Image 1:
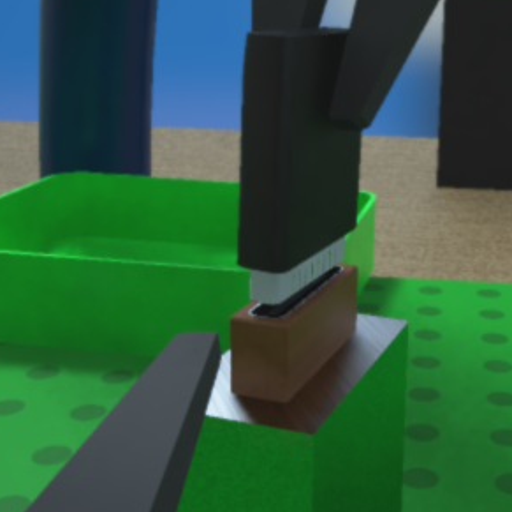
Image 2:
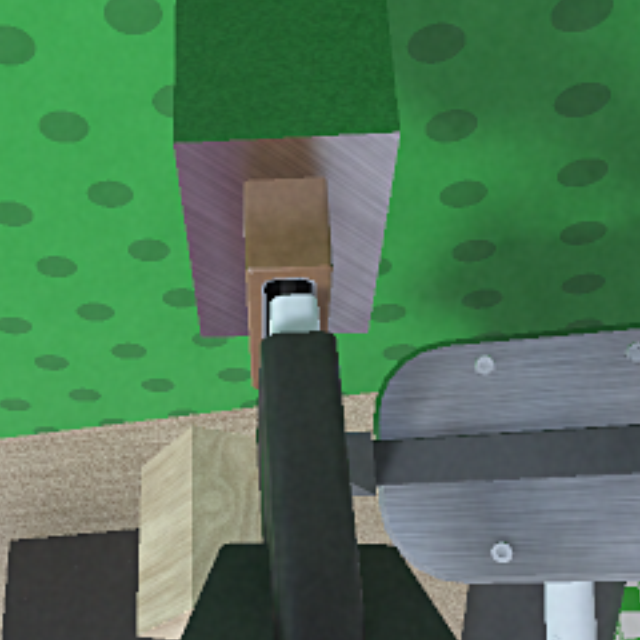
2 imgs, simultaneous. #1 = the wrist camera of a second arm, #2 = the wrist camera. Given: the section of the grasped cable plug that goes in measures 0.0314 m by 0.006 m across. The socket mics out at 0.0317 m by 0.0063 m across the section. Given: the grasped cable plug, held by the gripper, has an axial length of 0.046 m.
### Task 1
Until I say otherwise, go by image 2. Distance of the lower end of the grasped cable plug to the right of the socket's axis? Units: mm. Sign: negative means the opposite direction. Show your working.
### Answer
Leading end at (289, 349), socket at (288, 335)
Gap along the axis ≈ 2.1 mm
Pushed straight in, it lands at (288, 335)
Its miss has a component of 0.6 px to the right
Scale that way ≈ 7.07 px/mm
Offset = 0.6 / 7.07 = 0.1 mm
=> 0.1
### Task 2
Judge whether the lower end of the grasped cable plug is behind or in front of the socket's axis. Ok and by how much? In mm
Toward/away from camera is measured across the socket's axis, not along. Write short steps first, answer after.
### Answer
Image 2: leading end at (289, 349), socket at (288, 335)
Image 1: leading end at (300, 277), socket at (299, 288)
Let g be the gap along the axis, d the offset away from image 2's camera, and s the offset to the right in image 2
s ≈ 0.1 mm
In image 2 it looks 1.9 mm out along the axis: 0.89 g + 0.46 d = 1.9
In image 1 it looks 2.0 mm out along the axis: 0.94 g - 0.31 d - 0.12 s = 2.0
Solving: g = 2.1 mm, d = 0.0 mm
=> 0.0 mm
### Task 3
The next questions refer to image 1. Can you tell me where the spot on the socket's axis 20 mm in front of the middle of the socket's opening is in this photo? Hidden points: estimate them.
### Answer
(300, 186)
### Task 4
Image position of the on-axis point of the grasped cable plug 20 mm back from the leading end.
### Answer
(304, 175)
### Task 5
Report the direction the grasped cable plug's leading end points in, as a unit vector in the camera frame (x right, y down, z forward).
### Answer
[-0.06, 0.98, 0.20]
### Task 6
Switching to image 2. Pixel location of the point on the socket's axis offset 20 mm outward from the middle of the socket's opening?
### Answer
(293, 468)
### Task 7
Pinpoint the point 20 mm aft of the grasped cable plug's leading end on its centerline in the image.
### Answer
(299, 483)
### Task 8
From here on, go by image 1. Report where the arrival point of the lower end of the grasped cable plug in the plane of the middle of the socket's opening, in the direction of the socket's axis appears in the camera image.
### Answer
(300, 288)
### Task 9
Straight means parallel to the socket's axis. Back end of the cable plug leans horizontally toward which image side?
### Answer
Right
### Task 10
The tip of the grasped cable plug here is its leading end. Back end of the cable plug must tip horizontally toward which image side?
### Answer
Left
